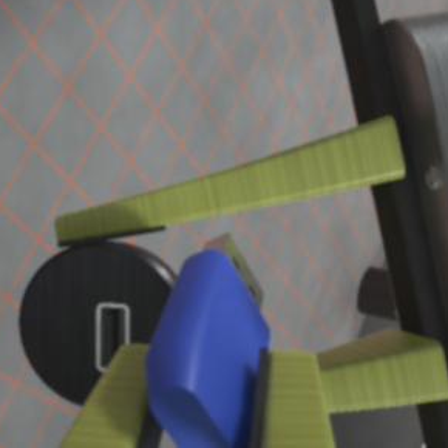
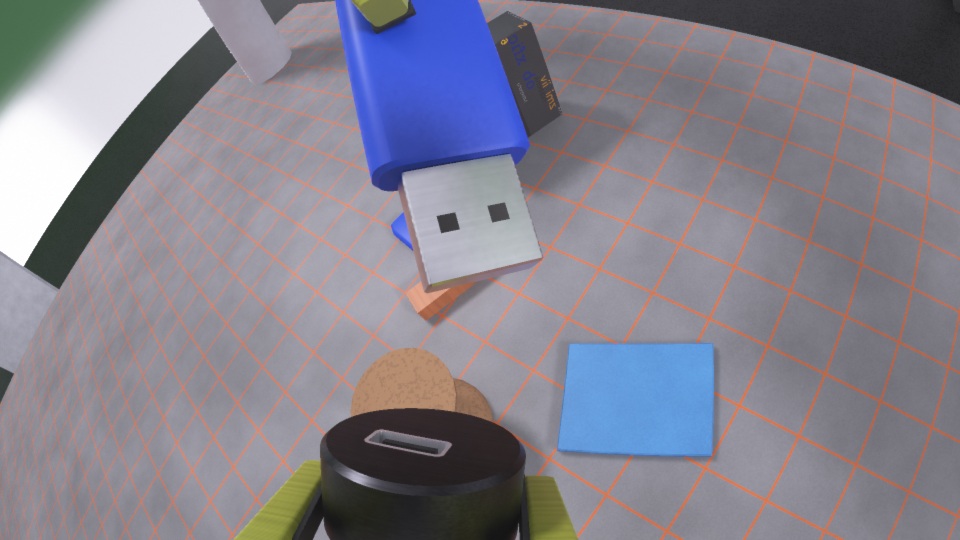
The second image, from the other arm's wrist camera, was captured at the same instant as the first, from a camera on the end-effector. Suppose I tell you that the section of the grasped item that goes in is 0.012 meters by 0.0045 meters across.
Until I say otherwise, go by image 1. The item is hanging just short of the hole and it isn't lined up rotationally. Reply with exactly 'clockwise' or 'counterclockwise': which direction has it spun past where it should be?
counterclockwise

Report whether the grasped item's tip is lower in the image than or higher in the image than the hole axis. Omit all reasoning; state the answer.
higher

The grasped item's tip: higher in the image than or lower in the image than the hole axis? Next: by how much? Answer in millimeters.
higher, 16.3 mm

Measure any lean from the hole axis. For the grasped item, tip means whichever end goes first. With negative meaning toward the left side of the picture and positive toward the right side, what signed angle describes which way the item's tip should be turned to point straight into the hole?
-6°

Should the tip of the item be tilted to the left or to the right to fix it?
The tip should be tilted to the left.

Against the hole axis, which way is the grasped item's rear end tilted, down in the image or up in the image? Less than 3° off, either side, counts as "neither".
down

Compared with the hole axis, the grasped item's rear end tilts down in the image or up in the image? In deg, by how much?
down, 21°

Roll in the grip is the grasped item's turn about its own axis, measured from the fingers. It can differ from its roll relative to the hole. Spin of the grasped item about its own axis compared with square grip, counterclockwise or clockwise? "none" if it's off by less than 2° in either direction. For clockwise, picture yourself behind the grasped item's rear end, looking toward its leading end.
counterclockwise
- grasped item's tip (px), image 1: (234, 268)
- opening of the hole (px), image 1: (112, 338)
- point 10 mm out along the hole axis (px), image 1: (105, 345)
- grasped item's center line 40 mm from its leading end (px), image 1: (201, 409)
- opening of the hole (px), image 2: (408, 442)
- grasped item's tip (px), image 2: (484, 277)
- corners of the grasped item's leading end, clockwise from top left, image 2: (429, 286), (545, 259), (530, 268), (424, 294)
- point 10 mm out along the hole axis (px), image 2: (409, 386)
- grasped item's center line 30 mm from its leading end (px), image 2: (416, 37)
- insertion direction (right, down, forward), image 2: [-0.07, 1.00, 0.05]
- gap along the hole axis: 30.2 mm
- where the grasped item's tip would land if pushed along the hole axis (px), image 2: (466, 536)
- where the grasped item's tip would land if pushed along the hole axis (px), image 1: (231, 261)

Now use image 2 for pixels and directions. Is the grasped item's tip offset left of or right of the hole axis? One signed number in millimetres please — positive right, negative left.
8.5

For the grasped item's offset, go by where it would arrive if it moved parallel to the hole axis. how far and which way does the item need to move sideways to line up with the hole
8.5 mm left
